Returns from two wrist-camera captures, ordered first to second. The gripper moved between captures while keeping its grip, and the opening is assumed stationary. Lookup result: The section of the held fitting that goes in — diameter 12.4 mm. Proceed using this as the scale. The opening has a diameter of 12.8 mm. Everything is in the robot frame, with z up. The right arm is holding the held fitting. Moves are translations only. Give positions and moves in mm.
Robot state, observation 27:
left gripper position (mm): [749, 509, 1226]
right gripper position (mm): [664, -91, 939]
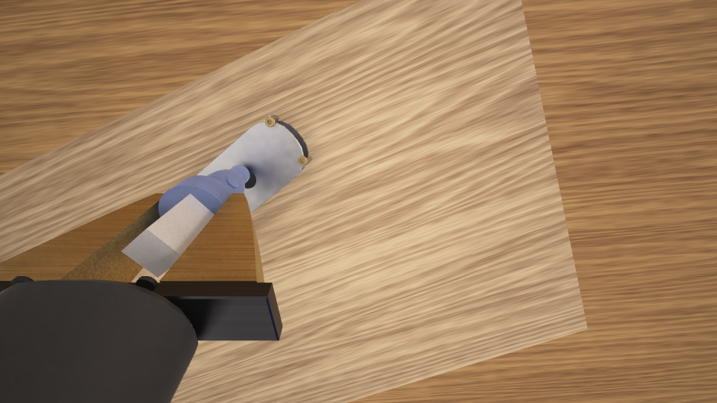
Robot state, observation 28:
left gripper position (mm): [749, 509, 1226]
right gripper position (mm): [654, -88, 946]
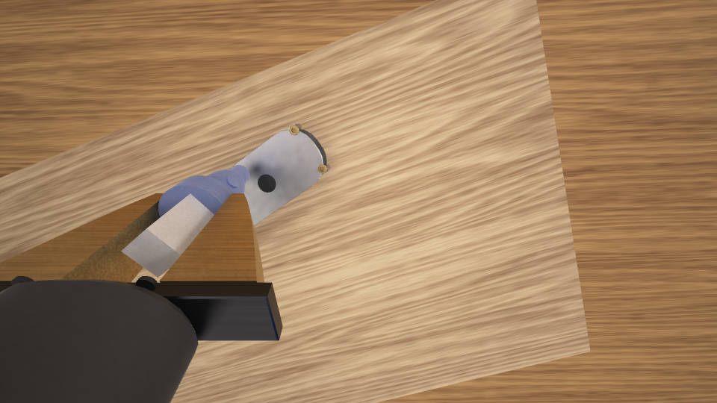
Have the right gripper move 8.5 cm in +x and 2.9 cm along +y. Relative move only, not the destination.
[85, 29, 0]
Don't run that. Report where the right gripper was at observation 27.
[664, -91, 939]
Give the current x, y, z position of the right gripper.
[654, -88, 946]
